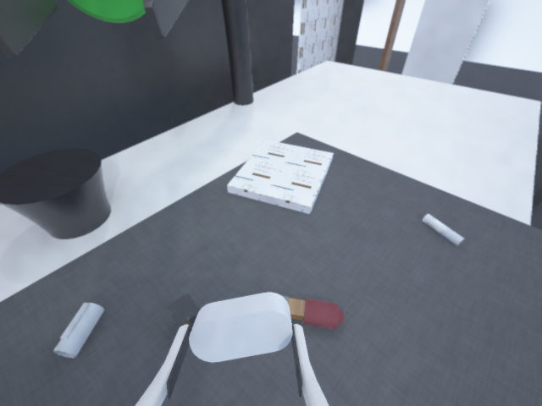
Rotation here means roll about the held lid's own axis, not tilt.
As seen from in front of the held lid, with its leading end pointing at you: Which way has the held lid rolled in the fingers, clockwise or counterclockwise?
Clockwise
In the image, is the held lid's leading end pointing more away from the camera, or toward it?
Away
